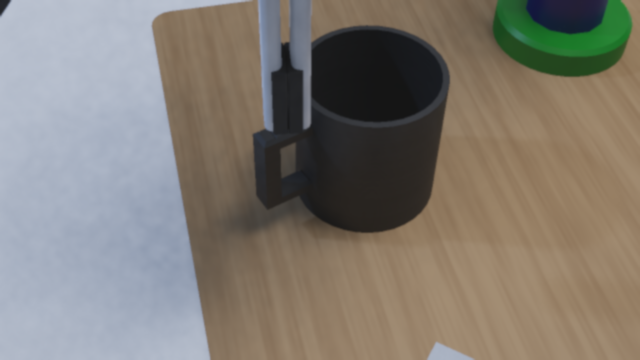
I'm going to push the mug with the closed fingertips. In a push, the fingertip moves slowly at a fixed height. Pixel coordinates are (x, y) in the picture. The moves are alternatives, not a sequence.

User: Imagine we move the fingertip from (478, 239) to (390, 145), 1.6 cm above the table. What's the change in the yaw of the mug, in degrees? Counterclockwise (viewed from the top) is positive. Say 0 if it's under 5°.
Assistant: 38

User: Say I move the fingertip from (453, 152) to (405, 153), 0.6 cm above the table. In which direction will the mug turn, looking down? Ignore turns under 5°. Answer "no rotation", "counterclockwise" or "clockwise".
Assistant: counterclockwise

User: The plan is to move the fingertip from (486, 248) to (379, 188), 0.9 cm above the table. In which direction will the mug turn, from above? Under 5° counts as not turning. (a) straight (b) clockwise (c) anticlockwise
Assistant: a
